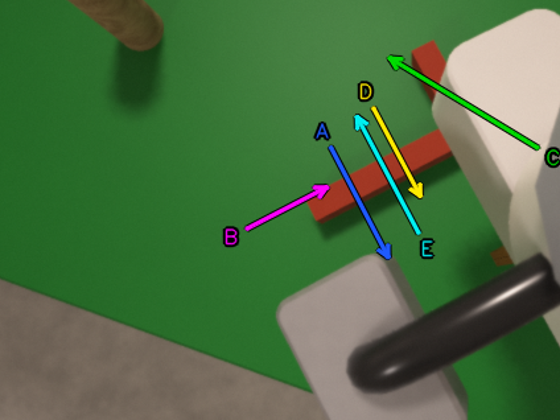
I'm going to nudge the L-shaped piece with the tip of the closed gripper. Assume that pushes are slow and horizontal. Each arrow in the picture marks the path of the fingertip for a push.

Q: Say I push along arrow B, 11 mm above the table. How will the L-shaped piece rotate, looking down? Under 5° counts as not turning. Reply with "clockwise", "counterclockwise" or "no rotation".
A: no rotation
